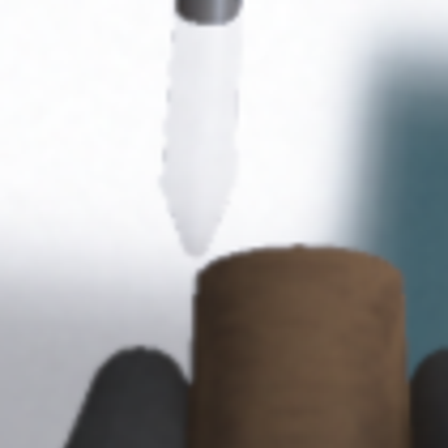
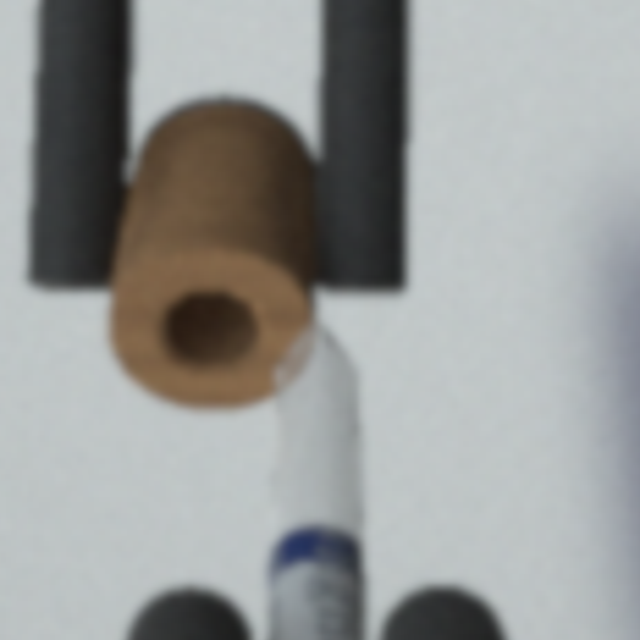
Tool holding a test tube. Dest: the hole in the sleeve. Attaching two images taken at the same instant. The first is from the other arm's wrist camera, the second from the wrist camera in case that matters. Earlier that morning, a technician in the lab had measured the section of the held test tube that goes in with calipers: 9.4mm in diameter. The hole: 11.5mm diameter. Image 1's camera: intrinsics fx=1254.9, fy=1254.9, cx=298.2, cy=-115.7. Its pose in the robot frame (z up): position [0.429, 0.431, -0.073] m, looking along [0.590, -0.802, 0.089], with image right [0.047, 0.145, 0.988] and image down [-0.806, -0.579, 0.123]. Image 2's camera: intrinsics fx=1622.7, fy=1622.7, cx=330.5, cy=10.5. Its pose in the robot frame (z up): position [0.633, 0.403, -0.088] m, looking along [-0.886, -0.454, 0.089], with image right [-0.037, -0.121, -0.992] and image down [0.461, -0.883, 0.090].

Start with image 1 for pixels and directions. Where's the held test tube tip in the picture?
(194, 253)

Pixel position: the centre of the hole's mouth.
(298, 279)

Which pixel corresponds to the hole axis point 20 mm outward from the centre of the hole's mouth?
(298, 126)

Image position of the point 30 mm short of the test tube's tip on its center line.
(206, 36)

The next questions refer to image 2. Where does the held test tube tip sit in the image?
(316, 329)

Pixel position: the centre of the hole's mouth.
(212, 332)

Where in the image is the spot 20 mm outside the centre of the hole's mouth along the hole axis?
(201, 449)

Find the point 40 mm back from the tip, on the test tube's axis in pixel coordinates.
(316, 603)

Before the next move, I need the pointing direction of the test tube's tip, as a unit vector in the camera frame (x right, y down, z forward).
[-0.01, -0.48, 0.88]

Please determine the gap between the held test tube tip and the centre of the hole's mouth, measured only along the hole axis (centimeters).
0.2 cm

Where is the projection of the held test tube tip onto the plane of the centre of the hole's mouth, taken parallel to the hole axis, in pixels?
(316, 317)

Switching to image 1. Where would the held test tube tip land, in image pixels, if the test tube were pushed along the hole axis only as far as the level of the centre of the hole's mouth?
(193, 273)

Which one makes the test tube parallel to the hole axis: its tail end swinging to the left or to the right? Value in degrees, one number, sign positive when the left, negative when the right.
0

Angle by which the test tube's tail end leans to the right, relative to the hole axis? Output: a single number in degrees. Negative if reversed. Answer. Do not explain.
0

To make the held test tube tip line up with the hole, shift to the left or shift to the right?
right

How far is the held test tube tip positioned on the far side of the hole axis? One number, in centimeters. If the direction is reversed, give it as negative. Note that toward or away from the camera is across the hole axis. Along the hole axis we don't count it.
-0.2

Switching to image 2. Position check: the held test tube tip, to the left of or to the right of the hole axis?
right

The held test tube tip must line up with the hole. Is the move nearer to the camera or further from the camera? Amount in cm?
further, 0.3 cm

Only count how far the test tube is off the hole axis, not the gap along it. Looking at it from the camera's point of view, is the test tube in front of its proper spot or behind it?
front
